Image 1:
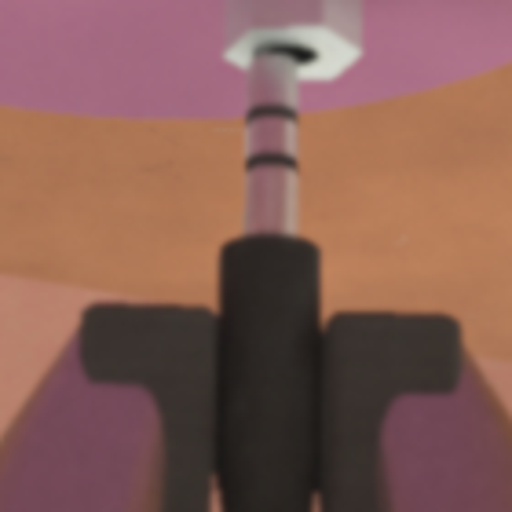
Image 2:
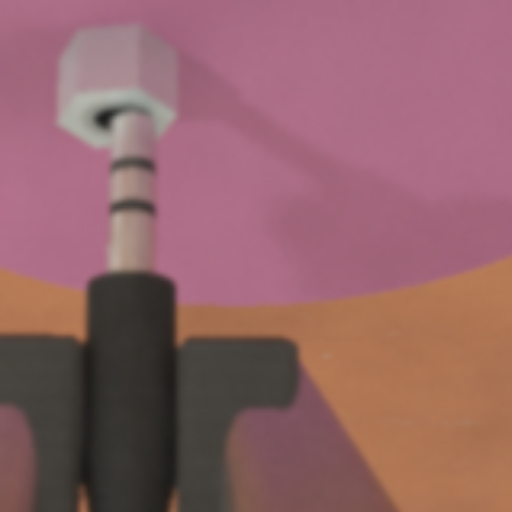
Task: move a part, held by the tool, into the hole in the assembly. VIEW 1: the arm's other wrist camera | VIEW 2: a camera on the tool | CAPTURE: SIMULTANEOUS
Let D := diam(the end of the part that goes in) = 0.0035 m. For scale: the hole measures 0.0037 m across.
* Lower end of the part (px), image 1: (272, 60)
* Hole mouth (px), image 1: (292, 54)
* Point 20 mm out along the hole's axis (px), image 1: (288, 344)
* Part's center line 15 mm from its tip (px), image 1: (270, 267)
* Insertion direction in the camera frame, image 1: [0.02, -0.86, 0.51]
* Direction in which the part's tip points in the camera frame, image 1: [0.01, -0.83, 0.56]
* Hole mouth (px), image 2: (116, 119)
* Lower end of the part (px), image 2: (133, 117)
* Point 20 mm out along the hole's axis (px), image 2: (112, 361)
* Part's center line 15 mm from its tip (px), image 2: (131, 300)
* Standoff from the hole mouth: 0.2 mm
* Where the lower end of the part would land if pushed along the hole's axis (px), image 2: (133, 115)
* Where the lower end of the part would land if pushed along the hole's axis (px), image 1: (272, 57)
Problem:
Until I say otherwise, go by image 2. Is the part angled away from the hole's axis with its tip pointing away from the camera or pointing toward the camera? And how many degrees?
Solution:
3° toward
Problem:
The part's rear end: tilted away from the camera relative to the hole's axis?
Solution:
Yes
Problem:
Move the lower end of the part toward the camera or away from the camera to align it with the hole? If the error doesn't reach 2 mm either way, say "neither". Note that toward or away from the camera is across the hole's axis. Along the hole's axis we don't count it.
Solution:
neither
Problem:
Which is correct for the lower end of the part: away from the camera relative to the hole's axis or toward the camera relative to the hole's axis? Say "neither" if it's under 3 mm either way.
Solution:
neither
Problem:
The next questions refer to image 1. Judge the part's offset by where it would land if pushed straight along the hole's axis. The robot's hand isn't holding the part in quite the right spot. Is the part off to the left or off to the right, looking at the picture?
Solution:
It's off to the left.
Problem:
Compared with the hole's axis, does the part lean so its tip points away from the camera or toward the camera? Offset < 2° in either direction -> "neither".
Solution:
Away
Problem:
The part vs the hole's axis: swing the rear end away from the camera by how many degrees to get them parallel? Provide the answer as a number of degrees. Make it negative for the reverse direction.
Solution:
3
